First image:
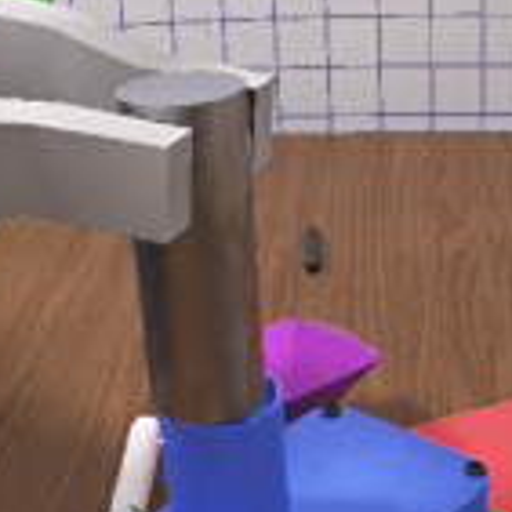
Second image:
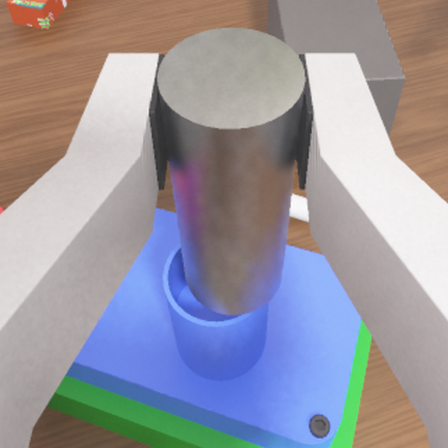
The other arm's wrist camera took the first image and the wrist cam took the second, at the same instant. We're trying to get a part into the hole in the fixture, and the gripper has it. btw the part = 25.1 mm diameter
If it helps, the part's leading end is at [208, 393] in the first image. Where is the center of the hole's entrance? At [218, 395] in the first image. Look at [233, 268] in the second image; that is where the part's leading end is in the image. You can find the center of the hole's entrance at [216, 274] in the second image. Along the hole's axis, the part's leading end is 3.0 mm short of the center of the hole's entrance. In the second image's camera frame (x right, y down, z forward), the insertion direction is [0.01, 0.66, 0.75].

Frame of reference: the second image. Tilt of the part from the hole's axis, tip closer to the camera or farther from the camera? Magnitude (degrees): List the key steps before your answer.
Tip at [233, 268]
50 mm back along its center line: [232, 141]
If it were straight, that would be at [230, 143]
The difference has a component of 1.4 px farther from the camera
At about 3.99 px/mm, that's 1.4 / 3.99 = 0.4 mm
Its back end leans asin(0.4 / 50) = 0° that way
Answer: 0 degrees

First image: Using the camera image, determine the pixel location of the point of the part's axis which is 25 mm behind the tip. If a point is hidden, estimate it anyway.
[198, 289]

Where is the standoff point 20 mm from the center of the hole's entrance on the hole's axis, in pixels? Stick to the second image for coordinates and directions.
[213, 233]

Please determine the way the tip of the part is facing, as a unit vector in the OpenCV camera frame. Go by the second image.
[0.00, 0.67, 0.74]

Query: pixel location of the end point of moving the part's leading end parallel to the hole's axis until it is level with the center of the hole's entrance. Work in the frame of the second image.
[234, 273]

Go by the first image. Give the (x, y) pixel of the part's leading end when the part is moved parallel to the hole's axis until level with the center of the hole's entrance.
[210, 405]

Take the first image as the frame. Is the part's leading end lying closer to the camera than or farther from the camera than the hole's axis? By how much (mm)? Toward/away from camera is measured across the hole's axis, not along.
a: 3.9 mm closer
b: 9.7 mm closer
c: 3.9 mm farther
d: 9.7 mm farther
a

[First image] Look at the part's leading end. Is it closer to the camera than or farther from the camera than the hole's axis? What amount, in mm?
3.9 mm closer
